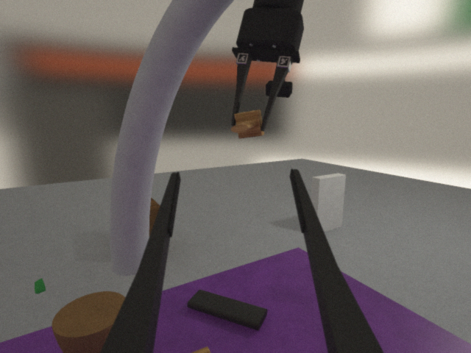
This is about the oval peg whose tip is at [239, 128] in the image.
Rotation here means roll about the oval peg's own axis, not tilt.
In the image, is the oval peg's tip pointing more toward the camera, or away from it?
toward
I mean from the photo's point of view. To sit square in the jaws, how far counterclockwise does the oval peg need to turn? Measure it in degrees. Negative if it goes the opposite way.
-16.2
